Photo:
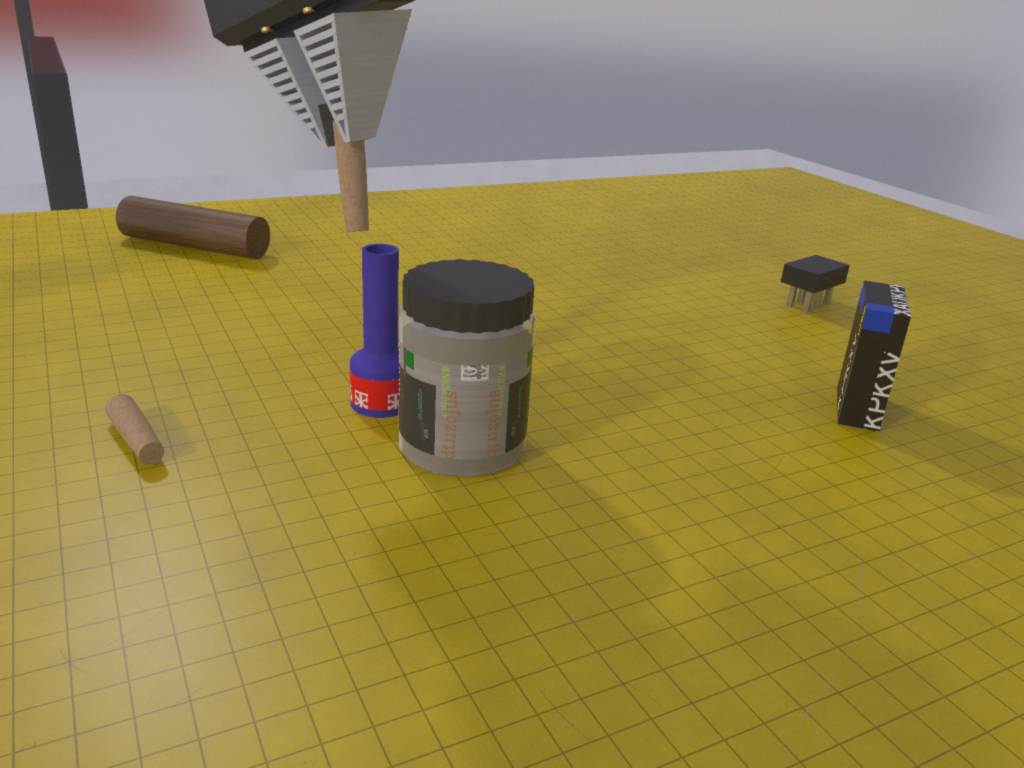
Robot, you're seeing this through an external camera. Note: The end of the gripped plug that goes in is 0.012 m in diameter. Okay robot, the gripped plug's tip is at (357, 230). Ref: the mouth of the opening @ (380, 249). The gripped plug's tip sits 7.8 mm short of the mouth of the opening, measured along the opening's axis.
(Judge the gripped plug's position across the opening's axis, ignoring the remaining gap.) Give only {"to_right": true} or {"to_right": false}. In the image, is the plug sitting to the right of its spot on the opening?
{"to_right": false}
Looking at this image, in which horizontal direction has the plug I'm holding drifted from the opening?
To the left.
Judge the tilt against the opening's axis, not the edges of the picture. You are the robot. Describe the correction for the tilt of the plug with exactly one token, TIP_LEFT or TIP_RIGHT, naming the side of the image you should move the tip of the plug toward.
TIP_LEFT
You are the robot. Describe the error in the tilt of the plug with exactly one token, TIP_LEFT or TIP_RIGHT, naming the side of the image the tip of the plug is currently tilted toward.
TIP_RIGHT
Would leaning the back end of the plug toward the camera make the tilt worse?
No
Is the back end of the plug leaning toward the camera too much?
No
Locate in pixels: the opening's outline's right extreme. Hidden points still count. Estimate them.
(394, 249)
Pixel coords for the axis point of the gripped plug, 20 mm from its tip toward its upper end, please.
(353, 183)
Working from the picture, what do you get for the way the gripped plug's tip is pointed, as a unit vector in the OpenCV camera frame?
[0.06, 0.99, 0.16]
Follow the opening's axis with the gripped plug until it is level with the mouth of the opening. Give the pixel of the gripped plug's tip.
(357, 248)
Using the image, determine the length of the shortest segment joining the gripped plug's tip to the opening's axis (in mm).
10
